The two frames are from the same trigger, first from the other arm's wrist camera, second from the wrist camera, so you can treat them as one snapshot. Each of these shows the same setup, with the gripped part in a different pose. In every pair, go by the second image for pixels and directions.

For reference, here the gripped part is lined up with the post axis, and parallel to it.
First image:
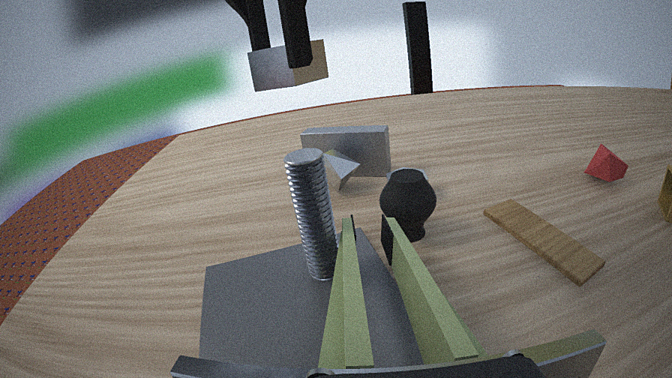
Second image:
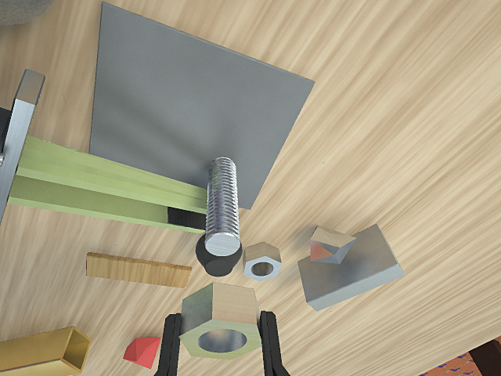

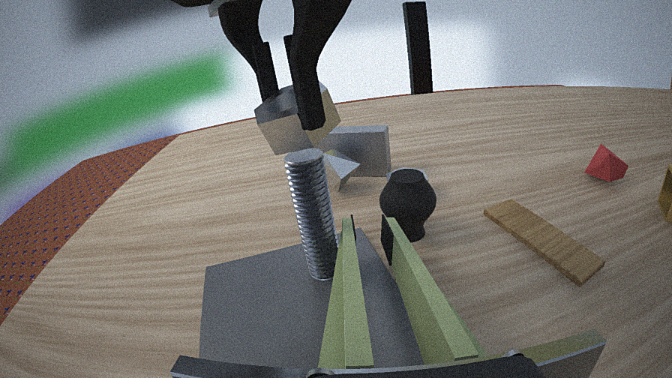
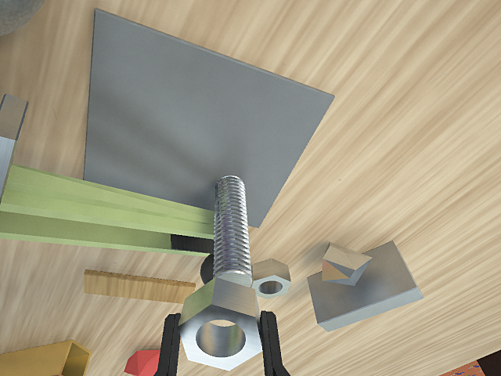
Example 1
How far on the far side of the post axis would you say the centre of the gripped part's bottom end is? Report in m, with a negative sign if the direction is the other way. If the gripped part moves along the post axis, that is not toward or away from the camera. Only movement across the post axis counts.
0.0007

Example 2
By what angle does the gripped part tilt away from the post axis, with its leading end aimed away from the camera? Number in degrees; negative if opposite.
18.8
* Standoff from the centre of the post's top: 0.0103 m

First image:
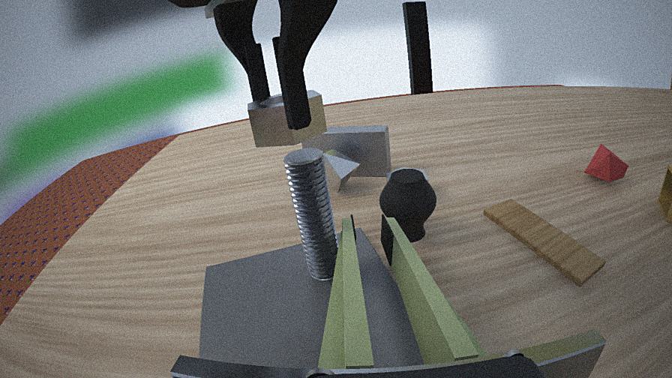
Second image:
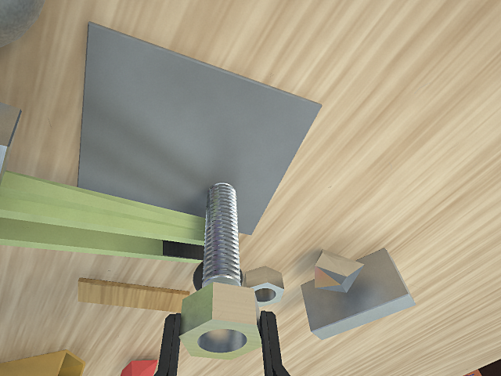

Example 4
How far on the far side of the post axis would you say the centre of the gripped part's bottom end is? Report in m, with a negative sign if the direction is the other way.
-0.0037

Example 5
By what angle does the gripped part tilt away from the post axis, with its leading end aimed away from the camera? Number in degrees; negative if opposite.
0.0
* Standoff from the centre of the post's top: 0.0094 m

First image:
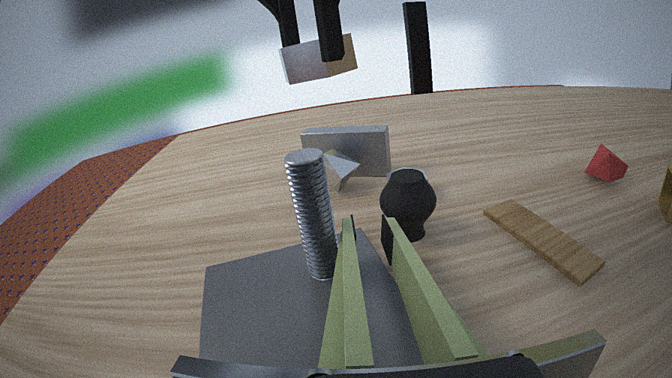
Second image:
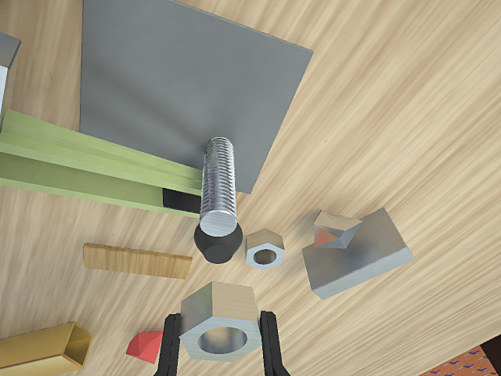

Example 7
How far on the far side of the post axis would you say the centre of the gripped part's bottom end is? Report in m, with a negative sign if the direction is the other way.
0.0136

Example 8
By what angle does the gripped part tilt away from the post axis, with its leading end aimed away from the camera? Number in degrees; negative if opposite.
3.5
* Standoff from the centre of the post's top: 0.0282 m

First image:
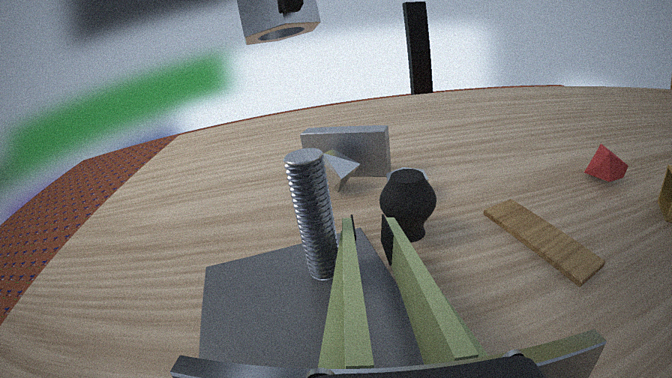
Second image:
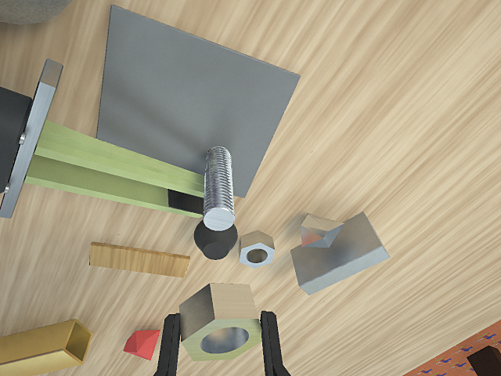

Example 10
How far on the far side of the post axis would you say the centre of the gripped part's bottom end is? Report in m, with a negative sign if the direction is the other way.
0.0000

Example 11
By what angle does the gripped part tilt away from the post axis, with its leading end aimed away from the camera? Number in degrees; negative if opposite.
-0.8
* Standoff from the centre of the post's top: 0.0461 m
